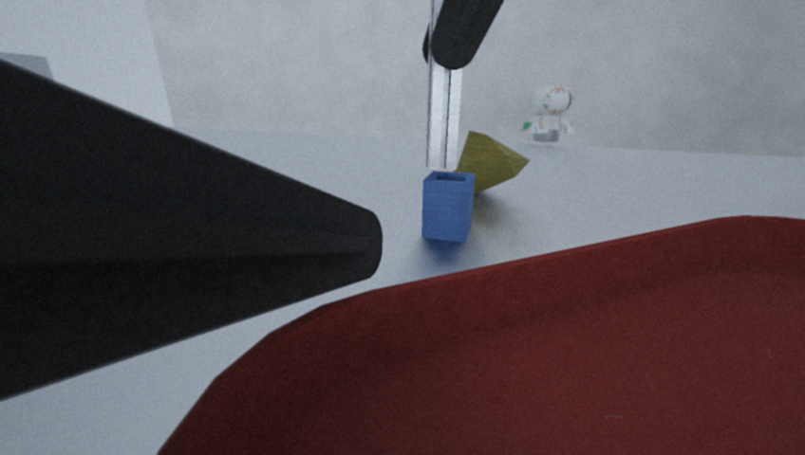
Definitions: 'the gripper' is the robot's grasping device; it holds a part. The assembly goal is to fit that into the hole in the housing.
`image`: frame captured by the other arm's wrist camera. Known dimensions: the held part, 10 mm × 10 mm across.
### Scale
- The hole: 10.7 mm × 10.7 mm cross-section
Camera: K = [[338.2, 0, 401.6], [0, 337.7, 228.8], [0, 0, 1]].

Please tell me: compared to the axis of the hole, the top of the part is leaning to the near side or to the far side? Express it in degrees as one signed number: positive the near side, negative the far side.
-3
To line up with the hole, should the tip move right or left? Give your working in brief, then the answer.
Tip at (439, 167), hole at (450, 176)
Gap along the axis ≈ 3.5 mm
Pushed straight in, it lands at (439, 176)
Its miss has a component of 11.3 px left
Scale that way ≈ 2.57 px/mm
Offset = 11.3 / 2.57 = 4.4 mm
Answer: right
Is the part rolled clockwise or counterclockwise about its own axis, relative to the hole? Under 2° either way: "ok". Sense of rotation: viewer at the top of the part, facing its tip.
counterclockwise
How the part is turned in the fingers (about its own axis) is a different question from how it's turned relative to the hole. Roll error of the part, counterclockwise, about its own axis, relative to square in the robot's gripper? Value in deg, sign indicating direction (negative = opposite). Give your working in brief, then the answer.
Across its tip, its midline runs from (426, 167) to (451, 167)
Square in the fingers, that would run from (426, 167) to (451, 167)
So it's rolled about 0°
Answer: 0
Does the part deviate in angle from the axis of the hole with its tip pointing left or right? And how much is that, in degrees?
0°
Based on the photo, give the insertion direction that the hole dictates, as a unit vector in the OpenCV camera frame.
[0.00, 0.93, 0.38]
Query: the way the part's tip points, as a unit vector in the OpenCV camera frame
[-0.01, 0.94, 0.34]
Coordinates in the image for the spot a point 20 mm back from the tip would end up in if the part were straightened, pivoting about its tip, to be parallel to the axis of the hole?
(441, 113)
